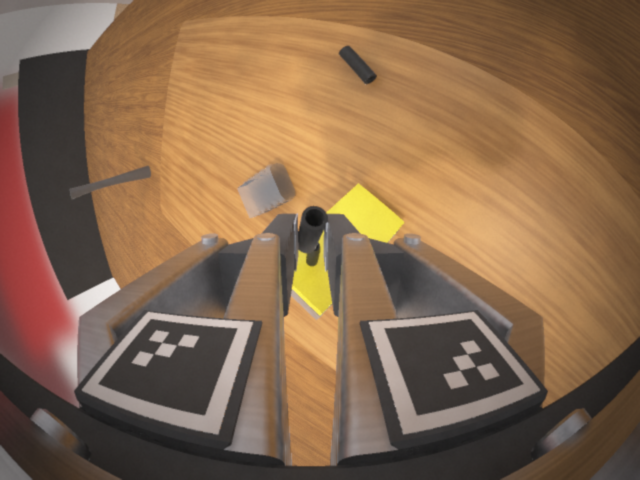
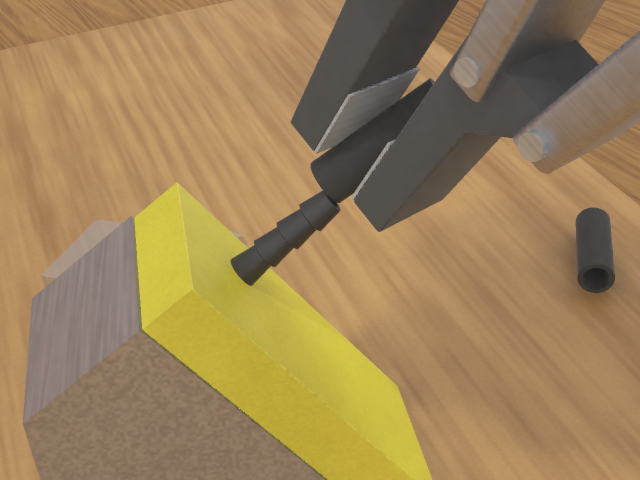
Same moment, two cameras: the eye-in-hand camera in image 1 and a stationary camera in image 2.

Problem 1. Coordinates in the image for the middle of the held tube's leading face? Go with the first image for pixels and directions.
[306, 243]
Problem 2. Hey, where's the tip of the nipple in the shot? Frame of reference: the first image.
[314, 245]
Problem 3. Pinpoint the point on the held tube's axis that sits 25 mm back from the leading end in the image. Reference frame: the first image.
[313, 220]
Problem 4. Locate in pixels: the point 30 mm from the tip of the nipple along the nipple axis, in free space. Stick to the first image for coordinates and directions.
[320, 214]
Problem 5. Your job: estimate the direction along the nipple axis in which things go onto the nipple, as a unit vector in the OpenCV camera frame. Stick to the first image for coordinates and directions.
[-0.05, 0.37, 0.93]
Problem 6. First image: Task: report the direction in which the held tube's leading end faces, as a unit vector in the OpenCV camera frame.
[-0.13, 0.34, 0.93]
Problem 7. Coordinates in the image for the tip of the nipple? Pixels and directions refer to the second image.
[332, 200]
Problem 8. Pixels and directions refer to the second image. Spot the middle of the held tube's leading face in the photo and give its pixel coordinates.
[324, 183]
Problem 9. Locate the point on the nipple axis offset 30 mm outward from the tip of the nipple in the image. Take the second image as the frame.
[459, 99]
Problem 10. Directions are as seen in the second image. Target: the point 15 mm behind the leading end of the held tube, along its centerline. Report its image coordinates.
[389, 138]
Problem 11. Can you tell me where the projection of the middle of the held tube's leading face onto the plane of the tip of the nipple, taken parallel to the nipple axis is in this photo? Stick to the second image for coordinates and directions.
[322, 185]
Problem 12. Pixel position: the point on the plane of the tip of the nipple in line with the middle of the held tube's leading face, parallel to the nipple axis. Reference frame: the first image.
[306, 244]
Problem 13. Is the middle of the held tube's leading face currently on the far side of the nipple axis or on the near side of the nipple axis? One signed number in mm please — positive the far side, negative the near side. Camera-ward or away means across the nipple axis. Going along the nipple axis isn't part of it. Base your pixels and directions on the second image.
+1.8
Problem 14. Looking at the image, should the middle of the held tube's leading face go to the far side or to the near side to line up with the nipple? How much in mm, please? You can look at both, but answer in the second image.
Near side, 1.8 mm
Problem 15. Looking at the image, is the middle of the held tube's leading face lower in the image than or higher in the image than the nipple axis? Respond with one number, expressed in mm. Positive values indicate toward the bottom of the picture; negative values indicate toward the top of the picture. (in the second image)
-3.4
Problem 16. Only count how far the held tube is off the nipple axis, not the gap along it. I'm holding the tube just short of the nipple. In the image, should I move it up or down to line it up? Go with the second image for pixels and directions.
down
